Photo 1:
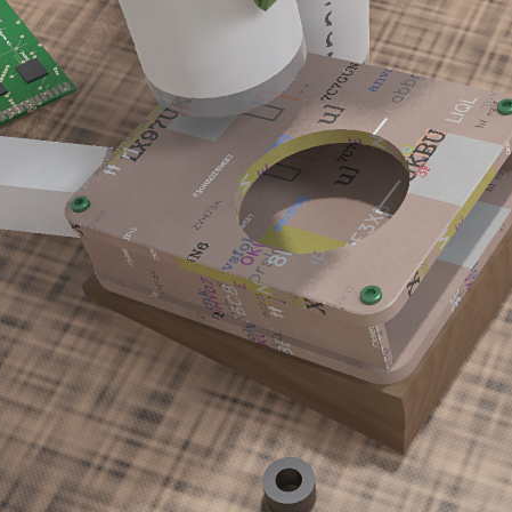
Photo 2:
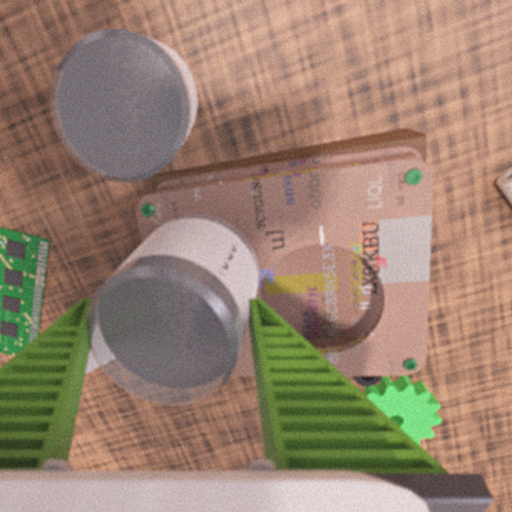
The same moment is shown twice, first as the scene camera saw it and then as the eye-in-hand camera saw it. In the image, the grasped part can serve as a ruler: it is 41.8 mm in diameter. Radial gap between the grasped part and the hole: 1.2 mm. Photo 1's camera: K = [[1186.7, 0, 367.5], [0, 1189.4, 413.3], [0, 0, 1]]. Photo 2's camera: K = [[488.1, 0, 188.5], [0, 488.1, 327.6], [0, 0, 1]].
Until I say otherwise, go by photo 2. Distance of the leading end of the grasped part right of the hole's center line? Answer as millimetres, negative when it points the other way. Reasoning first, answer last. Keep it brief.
Leading end at (200, 271), hole at (319, 302)
Gap along the axis ≈ 11.7 mm
Pushed straight in, it lands at (208, 258)
Its miss has a component of 119.6 px left
Scale that way ≈ 2.75 px/mm
Offset = 119.6 / 2.75 = 43.5 mm
Answer: -43.5

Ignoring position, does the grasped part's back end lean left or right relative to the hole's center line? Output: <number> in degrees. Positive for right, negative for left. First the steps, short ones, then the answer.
Leading end at (200, 271)
50 mm back along its center line: (159, 341)
If it were straight, that would be at (153, 343)
The difference has a component of 5.0 px right
At about 3.75 px/mm, that's 5.0 / 3.75 = 1.3 mm
Its back end leans asin(1.3 / 50) = 1° that way, so its leading end points left
Answer: +1

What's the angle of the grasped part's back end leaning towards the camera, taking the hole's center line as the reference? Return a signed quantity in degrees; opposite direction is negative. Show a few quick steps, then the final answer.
Leading end at (200, 271)
50 mm back along its center line: (159, 341)
If it were straight, that would be at (153, 343)
The difference has a component of 4.4 px towards the camera
At about 3.11 px/mm, that's 4.4 / 3.11 = 1.4 mm
Its back end leans asin(1.4 / 50) = 2° that way, so its leading end points away from the camera
Answer: +2

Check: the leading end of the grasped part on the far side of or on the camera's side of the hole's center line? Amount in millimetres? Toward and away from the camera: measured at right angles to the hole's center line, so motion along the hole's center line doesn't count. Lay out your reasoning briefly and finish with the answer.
Photo 2: leading end at (200, 271), hole at (319, 302)
Photo 1: leading end at (229, 70), hole at (321, 188)
Let g be the gap along the axis, d the offset away from photo 2's camera, and s the offset to the right in photo 2
s ≈ -43.5 mm
In photo 2 it looks -7.8 mm out along the axis: 0.44 g + 0.86 d + 0.24 s = -7.8
In photo 1 it looks 35.4 mm out along the axis: 0.77 g - 0.25 d - 0.59 s = 35.4
Solving: g = 11.7 mm, d = -2.9 mm
Answer: camera's side, 2.9 mm
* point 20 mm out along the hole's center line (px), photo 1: (302, 124)
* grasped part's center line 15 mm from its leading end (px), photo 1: (214, 20)
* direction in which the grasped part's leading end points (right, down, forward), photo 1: [0.15, 0.60, 0.78]
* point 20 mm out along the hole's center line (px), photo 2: (316, 329)
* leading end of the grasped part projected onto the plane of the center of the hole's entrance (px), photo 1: (241, 106)
